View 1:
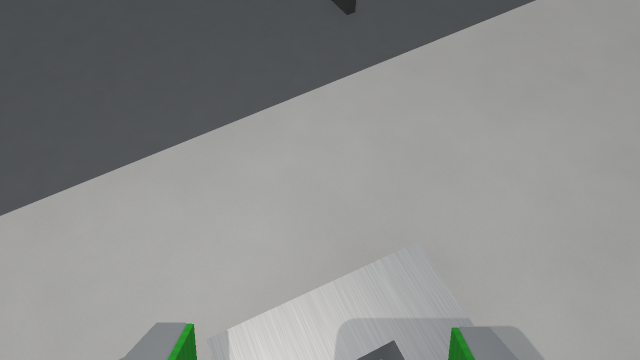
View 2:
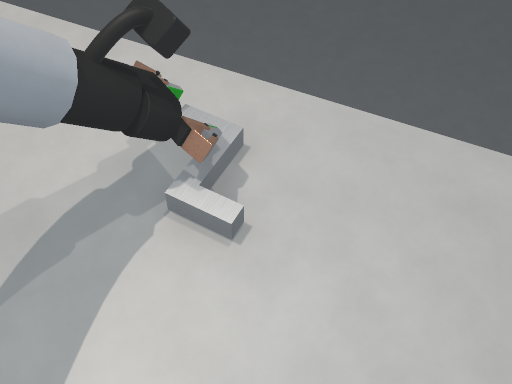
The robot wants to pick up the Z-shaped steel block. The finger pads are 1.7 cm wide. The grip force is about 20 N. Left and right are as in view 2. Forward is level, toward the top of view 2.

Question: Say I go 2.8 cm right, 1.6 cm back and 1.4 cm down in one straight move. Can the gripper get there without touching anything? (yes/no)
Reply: no
